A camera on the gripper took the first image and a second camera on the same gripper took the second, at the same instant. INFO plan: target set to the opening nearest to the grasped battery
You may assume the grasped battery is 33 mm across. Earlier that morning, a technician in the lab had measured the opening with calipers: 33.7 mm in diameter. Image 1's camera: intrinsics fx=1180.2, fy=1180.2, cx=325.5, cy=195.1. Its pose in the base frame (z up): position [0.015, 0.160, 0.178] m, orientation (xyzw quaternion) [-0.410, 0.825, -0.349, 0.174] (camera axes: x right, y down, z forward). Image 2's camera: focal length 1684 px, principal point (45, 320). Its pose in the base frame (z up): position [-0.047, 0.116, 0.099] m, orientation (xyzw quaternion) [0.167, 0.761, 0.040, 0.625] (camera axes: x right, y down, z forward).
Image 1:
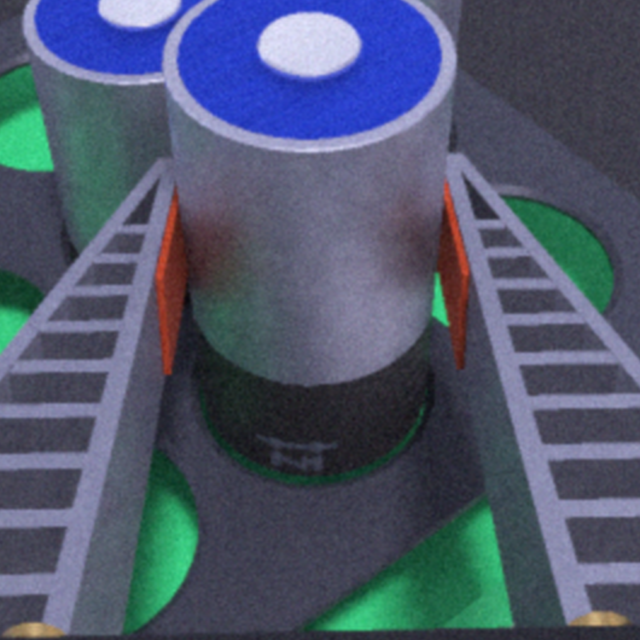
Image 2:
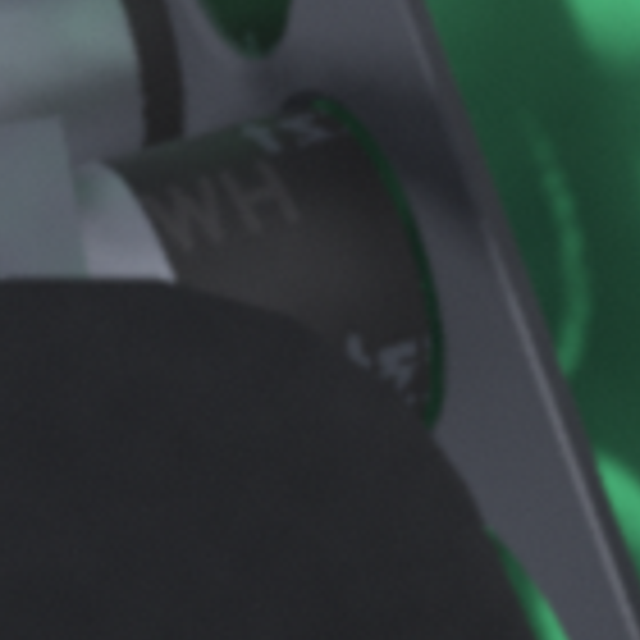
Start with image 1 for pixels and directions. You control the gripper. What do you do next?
It's lined up and straight, so slide it straight in.
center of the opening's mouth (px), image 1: (312, 382)
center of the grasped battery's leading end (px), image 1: (314, 381)
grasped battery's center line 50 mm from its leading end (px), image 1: (310, 125)
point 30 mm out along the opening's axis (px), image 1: (310, 242)
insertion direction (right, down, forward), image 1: [0.00, 0.72, 0.70]
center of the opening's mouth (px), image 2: (346, 276)
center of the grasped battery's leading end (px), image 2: (345, 275)
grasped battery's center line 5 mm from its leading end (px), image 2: (297, 289)
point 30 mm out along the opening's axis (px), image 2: (49, 364)
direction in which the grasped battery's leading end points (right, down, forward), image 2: [0.94, -0.27, 0.21]
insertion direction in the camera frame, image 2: [0.94, -0.27, 0.21]
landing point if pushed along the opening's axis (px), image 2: (346, 274)
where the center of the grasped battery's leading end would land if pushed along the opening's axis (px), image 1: (314, 382)
